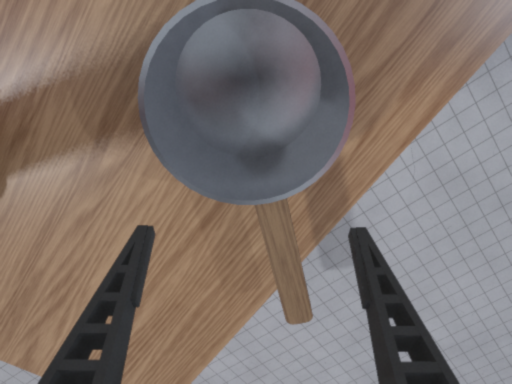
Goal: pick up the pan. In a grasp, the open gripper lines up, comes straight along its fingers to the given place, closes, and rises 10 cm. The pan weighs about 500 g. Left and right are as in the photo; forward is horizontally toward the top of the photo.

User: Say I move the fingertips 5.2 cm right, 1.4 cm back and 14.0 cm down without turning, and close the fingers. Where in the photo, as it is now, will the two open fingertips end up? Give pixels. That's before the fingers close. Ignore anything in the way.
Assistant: (283, 134) and (378, 135)

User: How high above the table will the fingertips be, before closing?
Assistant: 4.3 cm

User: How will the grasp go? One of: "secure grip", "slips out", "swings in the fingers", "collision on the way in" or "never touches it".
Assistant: swings in the fingers

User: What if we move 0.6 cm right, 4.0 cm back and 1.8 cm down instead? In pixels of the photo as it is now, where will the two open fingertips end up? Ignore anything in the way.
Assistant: (191, 287) and (344, 289)

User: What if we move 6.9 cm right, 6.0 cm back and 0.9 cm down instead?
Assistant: (342, 340) and (493, 341)

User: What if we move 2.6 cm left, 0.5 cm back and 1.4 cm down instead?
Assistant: (93, 221) and (267, 222)

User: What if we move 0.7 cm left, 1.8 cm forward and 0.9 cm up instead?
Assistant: (113, 194) and (336, 196)
